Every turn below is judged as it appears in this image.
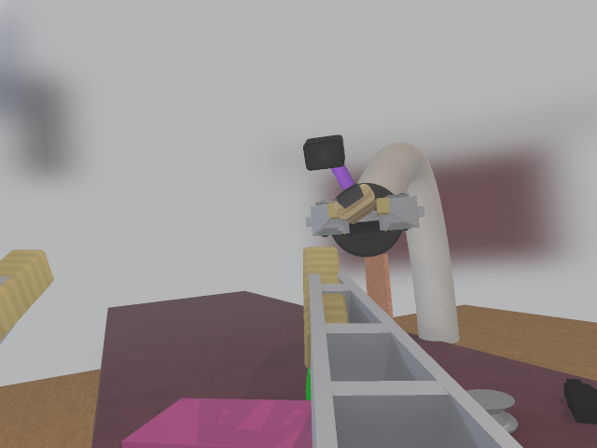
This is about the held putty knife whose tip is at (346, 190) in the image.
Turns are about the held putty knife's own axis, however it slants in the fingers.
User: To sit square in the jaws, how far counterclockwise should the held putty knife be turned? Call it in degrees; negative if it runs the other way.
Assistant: -30
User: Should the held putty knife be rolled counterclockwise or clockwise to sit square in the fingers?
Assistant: clockwise
